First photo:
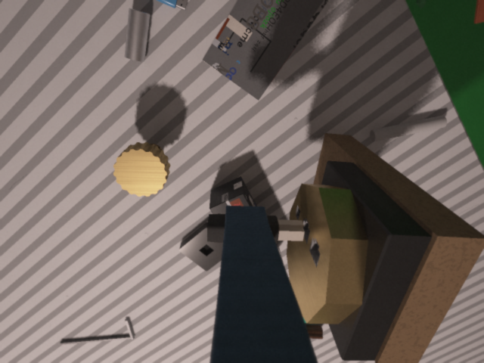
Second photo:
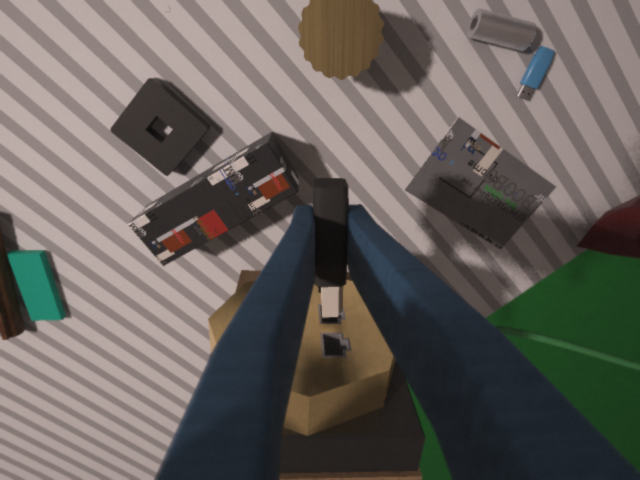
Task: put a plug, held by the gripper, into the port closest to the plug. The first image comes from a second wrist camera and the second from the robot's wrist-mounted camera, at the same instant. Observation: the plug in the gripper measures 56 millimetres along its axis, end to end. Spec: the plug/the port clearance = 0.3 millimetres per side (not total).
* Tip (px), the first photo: (301, 230)
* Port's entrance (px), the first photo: (305, 230)
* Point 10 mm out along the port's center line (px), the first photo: (289, 229)
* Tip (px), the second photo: (329, 309)
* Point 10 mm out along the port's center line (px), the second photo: (330, 294)
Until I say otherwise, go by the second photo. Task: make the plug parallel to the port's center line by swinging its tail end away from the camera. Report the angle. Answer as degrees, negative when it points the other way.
-1.5
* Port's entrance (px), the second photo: (329, 313)
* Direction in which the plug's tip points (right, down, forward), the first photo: [1.00, 0.04, 0.04]
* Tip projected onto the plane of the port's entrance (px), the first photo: (305, 230)
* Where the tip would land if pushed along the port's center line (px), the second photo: (328, 313)
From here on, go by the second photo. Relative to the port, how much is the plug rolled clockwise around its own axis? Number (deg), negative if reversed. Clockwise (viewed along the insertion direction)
0.0
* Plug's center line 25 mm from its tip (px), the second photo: (329, 257)
